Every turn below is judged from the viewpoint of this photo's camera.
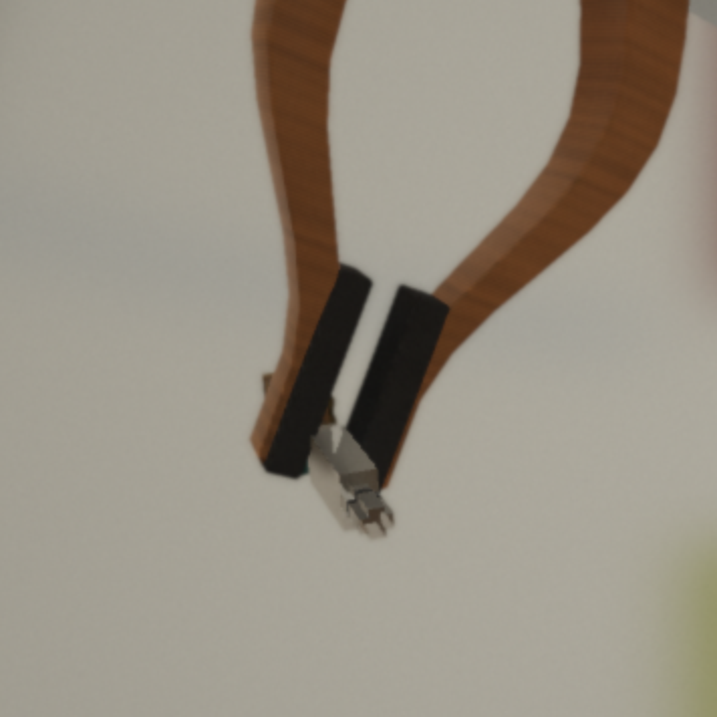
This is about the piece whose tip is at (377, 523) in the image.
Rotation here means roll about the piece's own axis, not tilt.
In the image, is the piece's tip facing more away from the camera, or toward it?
toward

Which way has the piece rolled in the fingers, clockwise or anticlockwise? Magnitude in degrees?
anticlockwise, 25 deg
